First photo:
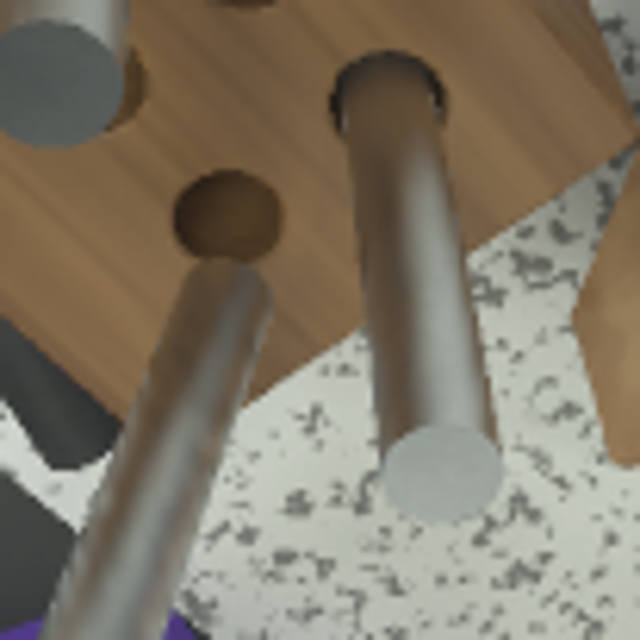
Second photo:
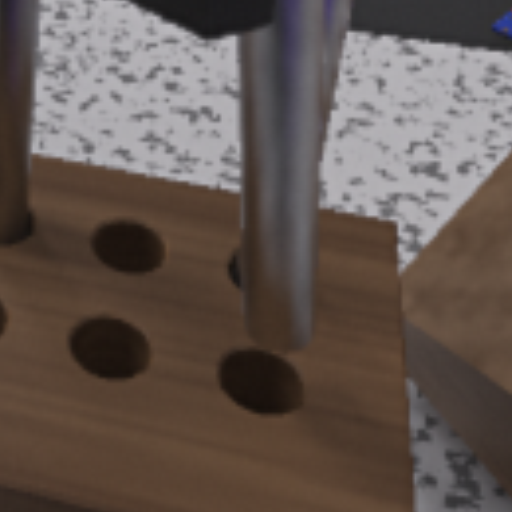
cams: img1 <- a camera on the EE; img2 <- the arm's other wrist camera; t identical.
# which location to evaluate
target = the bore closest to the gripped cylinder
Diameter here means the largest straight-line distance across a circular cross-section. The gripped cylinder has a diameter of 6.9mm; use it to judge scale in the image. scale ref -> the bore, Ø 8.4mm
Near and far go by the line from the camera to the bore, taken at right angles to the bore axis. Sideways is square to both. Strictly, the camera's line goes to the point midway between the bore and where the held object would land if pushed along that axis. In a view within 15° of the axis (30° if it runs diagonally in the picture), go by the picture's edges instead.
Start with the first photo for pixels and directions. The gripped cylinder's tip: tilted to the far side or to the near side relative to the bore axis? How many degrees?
near side, 1.2 degrees
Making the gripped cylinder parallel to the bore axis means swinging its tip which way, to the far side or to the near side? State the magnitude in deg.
far side, 1.2 degrees
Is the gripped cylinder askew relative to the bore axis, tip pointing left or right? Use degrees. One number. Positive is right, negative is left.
12.1
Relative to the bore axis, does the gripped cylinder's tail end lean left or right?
left
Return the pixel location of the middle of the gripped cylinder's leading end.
(226, 298)
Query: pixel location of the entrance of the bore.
(228, 222)
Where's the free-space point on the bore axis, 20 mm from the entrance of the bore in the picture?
(229, 379)
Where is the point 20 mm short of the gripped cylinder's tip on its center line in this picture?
(161, 474)
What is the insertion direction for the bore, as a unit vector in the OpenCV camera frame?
[0.11, -0.70, 0.71]
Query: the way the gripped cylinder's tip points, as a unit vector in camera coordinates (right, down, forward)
[0.31, -0.69, 0.65]
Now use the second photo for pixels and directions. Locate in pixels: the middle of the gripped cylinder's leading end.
(279, 322)
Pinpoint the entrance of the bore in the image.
(261, 378)
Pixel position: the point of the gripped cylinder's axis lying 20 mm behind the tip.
(279, 187)
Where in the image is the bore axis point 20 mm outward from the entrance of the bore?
(288, 230)
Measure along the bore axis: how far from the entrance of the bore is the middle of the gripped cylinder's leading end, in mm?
8.9 mm
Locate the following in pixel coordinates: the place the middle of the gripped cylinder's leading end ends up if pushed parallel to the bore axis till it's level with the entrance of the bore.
(267, 386)
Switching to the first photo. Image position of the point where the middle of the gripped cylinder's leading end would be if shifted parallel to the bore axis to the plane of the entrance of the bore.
(226, 233)
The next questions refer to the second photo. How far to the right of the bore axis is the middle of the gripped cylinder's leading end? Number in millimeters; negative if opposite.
0.7
